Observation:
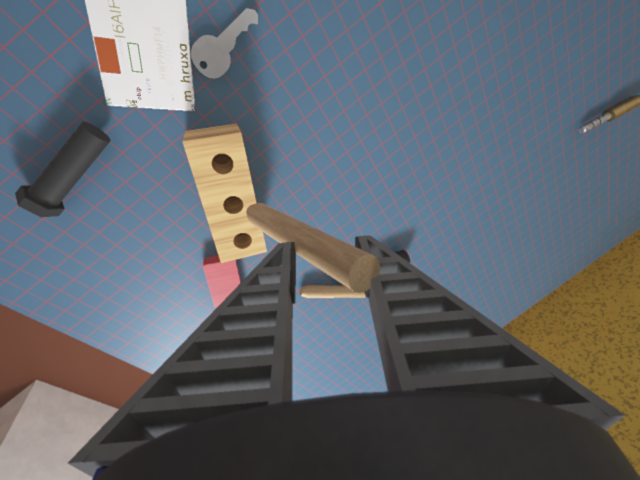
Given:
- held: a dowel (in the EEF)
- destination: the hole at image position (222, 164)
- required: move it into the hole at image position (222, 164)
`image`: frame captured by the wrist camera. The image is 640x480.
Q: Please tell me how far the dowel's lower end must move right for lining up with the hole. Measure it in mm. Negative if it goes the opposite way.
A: -9.4

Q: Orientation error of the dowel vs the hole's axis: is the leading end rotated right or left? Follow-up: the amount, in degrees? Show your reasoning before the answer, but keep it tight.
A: Leading end at (253, 211)
50 mm back along its center line: (303, 239)
If it were straight, that would be at (270, 266)
The difference has a component of 37.8 px right
At about 2.76 px/mm, that's 37.8 / 2.76 = 13.7 mm
Its back end leans asin(13.7 / 50) = 16° that way, so its leading end points left
So: Left, 16°

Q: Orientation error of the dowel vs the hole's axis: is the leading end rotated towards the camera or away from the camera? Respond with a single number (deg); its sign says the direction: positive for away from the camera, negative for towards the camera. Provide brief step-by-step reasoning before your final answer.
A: Leading end at (253, 211)
50 mm back along its center line: (303, 239)
If it were straight, that would be at (270, 266)
The difference has a component of 14.8 px towards the camera
At about 2.32 px/mm, that's 14.8 / 2.32 = 6.4 mm
Its back end leans asin(6.4 / 50) = 7° that way, so its leading end points away from the camera
So: +7

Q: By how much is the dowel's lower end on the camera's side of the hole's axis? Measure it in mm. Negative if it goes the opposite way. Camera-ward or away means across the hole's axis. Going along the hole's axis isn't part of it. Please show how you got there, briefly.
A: Leading end at (253, 211), hole at (222, 164)
Gap along the axis ≈ 38.7 mm
Pushed straight in, it lands at (245, 186)
Its miss has a component of 25.9 px away from the camera
Scale that way ≈ 1.69 px/mm
Offset = 25.9 / 1.69 = 15.3 mm
So: -15.3

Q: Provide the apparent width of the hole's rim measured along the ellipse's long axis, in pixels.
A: 23 px

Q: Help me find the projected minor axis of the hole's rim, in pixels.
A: 21 px

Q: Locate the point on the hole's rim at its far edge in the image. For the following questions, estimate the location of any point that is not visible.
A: (225, 174)

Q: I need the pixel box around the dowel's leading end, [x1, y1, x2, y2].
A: [246, 204, 260, 218]

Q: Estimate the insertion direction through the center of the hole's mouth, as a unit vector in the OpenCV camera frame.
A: [-0.31, -0.47, 0.83]

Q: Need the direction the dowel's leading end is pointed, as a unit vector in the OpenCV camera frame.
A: [-0.54, -0.28, 0.79]

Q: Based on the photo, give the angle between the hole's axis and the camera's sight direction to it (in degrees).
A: 15°

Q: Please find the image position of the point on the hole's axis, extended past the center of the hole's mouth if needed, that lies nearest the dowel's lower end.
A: (226, 186)
